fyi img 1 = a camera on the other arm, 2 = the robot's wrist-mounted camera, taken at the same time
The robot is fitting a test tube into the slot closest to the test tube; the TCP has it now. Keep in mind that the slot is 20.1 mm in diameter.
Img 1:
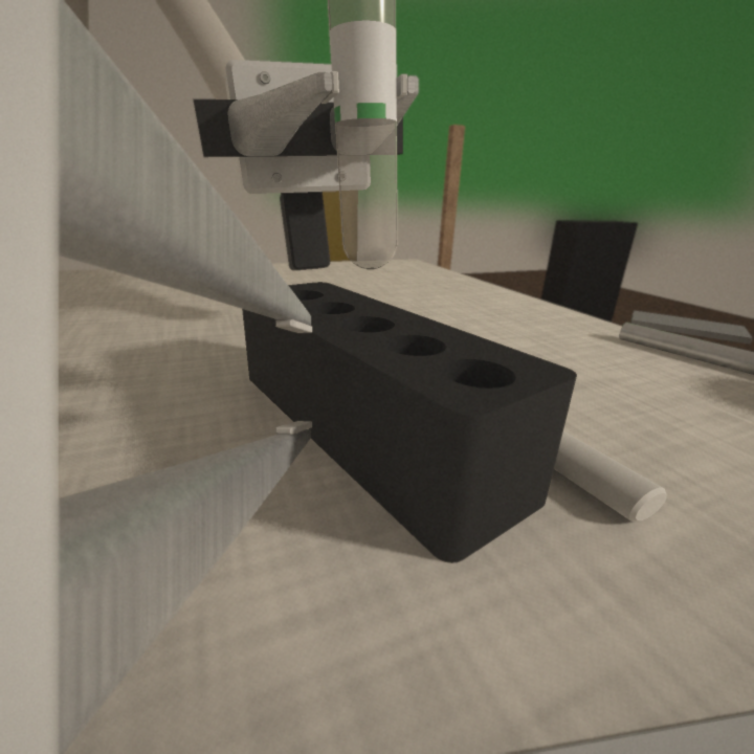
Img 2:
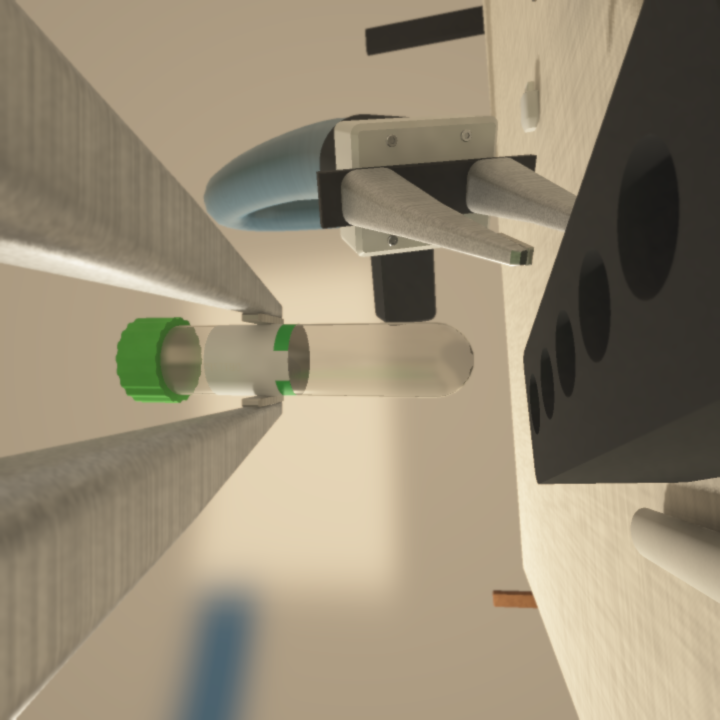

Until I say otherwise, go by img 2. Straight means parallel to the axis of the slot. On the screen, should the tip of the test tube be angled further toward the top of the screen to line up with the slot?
Yes
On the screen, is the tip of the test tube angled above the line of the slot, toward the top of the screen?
No
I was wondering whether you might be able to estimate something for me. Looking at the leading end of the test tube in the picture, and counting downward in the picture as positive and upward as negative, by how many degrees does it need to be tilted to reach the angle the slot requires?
-4°
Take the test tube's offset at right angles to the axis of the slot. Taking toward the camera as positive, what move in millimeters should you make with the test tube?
1.8 mm
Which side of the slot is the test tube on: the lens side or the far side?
the far side
